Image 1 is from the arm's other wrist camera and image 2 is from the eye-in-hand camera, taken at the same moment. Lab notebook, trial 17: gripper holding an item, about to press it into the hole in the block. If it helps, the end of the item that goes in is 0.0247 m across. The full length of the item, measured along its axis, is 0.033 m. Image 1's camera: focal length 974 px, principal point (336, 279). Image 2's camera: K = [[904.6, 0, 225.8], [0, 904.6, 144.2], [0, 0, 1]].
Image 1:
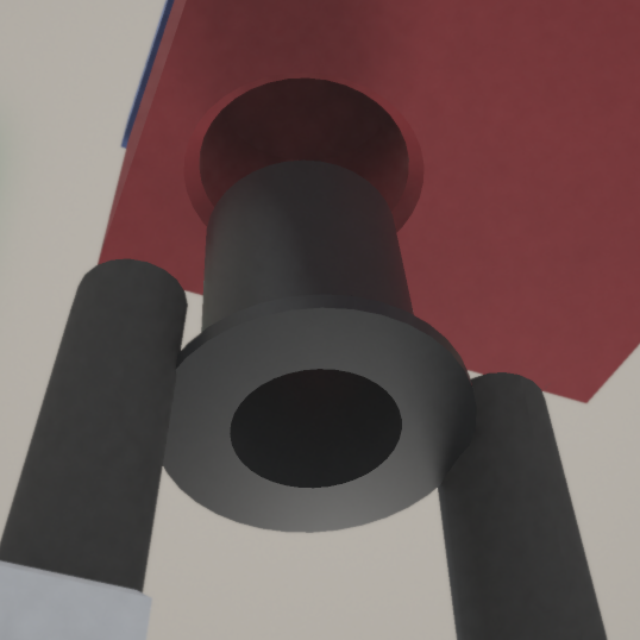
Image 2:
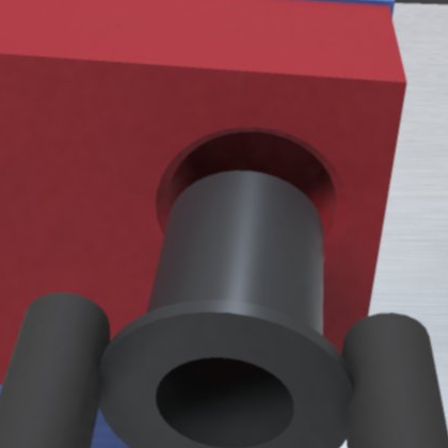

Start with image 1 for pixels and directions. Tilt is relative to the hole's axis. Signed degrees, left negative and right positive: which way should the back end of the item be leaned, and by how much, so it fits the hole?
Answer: -3°

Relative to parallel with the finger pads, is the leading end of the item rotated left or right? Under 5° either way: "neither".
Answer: neither

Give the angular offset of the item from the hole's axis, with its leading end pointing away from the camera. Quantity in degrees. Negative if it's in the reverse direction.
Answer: 4

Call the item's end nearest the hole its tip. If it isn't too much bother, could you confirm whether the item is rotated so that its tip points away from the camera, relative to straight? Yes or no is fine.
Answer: Yes

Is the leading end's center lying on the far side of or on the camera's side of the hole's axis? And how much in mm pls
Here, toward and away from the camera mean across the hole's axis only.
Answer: far side, 3 mm

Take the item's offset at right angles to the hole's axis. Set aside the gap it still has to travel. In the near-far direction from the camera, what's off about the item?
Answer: It's too far from the camera.

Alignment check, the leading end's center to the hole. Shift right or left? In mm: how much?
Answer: 0 mm

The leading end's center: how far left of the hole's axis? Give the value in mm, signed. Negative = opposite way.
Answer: 0
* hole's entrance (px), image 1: (304, 178)
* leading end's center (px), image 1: (301, 241)
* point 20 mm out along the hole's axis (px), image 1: (303, 276)
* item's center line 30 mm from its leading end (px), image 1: (314, 408)
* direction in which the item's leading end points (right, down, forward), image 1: [-0.07, -0.62, 0.78]
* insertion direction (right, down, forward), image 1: [-0.02, -0.67, 0.74]
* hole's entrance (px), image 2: (251, 211)
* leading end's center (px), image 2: (245, 233)
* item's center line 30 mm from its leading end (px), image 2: (226, 384)
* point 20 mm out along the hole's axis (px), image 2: (245, 287)
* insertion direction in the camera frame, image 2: [0.07, -0.51, 0.86]
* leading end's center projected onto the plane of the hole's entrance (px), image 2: (248, 197)
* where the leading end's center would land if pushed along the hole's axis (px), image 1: (302, 194)

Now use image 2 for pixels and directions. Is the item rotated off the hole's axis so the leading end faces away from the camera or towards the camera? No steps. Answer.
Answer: towards

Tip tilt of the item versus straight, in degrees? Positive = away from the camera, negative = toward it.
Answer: -5°
